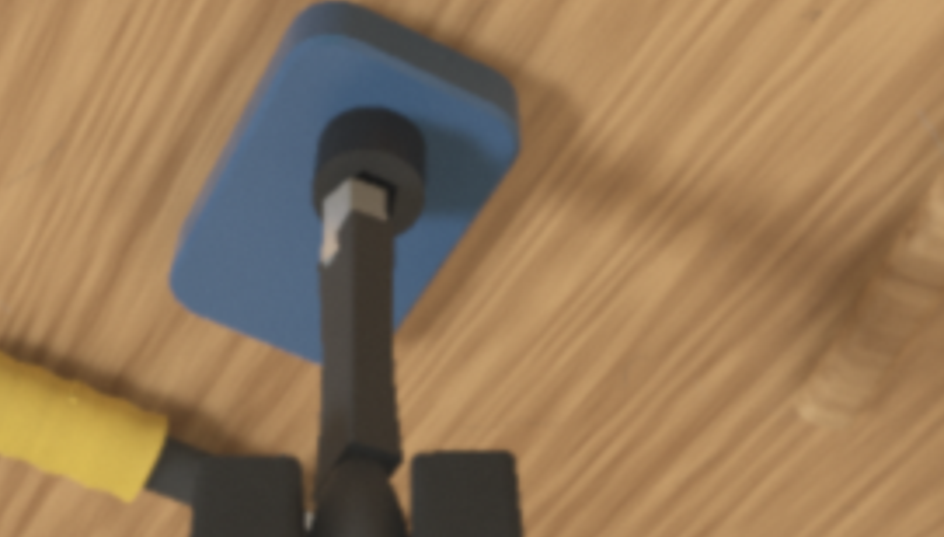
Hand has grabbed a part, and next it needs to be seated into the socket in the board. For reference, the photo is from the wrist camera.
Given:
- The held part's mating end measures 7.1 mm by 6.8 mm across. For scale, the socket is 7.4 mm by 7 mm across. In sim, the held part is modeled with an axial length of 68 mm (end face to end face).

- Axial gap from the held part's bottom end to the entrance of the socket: 0.15 cm
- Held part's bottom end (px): [356, 202]
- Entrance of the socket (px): [368, 197]
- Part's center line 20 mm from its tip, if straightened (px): [345, 315]

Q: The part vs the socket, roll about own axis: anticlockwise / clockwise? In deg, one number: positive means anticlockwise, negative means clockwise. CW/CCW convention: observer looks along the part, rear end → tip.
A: 2
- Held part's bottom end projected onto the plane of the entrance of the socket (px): [357, 194]

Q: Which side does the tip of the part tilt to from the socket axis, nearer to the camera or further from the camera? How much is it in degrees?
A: 1° nearer

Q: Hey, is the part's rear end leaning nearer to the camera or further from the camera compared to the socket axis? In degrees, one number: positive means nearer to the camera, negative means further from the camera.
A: -1

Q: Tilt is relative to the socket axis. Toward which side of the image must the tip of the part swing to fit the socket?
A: Right
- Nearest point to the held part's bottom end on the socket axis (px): [367, 205]
